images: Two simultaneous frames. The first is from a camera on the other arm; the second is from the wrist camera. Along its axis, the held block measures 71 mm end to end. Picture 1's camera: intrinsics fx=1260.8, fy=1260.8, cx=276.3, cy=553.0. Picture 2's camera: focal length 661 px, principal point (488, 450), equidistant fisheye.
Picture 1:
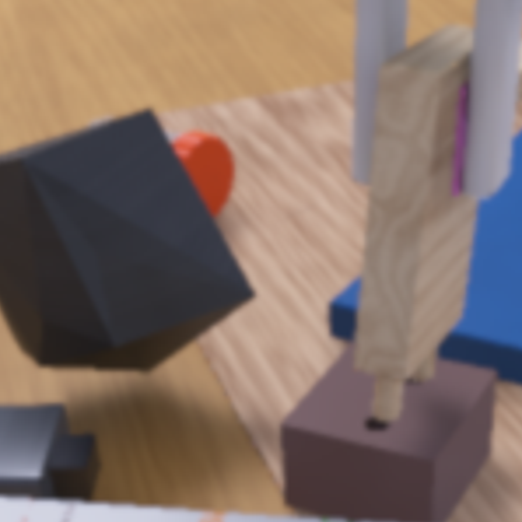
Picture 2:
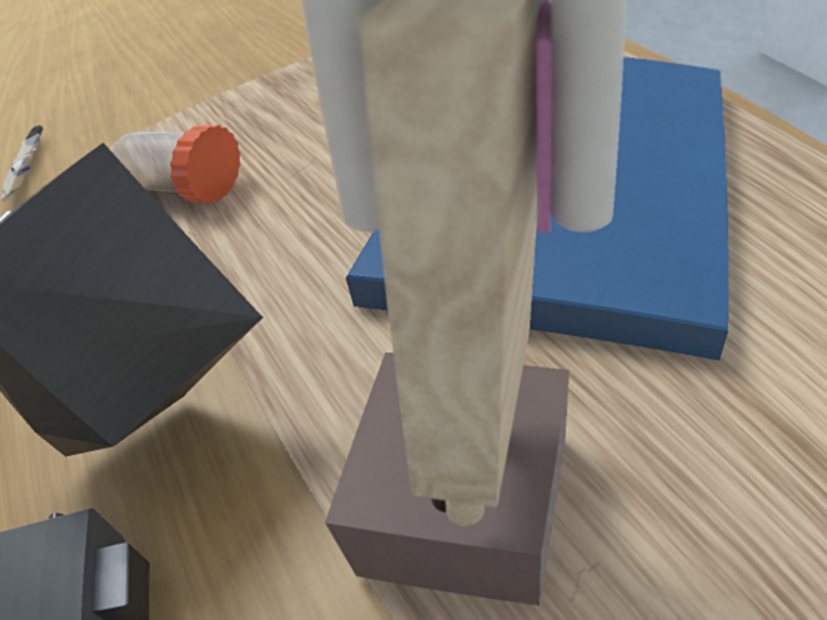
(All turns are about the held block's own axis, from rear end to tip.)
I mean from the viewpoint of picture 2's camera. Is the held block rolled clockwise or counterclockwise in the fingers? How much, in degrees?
4.5 deg clockwise
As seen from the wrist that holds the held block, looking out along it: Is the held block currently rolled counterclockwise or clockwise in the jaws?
Clockwise
